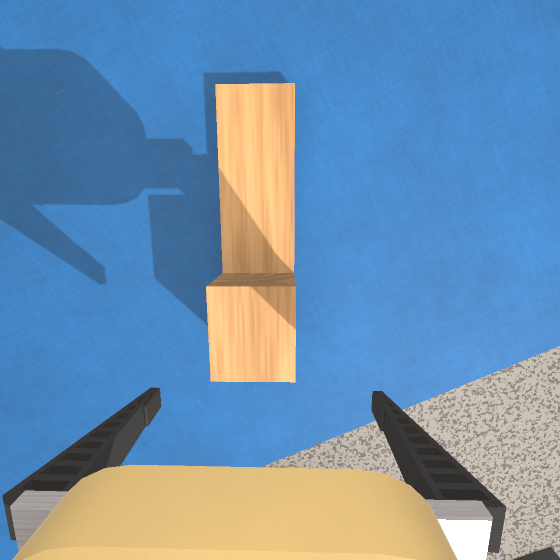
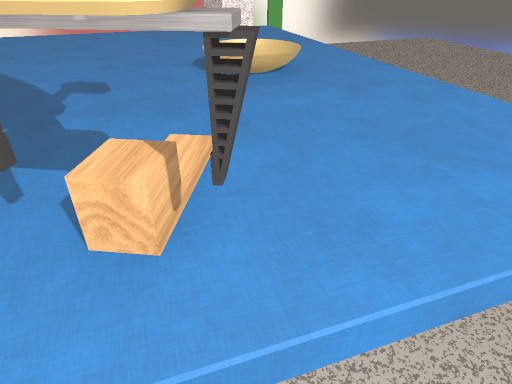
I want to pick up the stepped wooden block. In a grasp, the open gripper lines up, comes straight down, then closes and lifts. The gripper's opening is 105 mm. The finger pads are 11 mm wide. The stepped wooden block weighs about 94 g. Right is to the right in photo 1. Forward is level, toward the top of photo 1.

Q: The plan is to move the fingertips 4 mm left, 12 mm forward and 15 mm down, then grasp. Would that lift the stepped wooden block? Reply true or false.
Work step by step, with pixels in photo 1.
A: Open fingertips: (163, 361) and (358, 364)
Their height above the table: 42 mm
Way in: clear.
The fingers overlap it by 8 mm from their tips.
Width at the pads: 43 mm
Once gripped, the pads press on it head-on.
Weight: about 94 g
Center of mass: (256, 279), 41 mm horizontally from the middle of where it's gripped
The pads can hold that.
Answer: true

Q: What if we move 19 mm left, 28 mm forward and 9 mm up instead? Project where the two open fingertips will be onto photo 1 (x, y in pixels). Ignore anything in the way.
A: (106, 351) and (337, 354)

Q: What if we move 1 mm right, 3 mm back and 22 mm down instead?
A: (178, 380) and (363, 383)

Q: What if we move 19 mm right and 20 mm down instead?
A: (208, 377) and (396, 380)

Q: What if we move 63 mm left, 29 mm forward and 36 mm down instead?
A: (76, 319) and (250, 321)
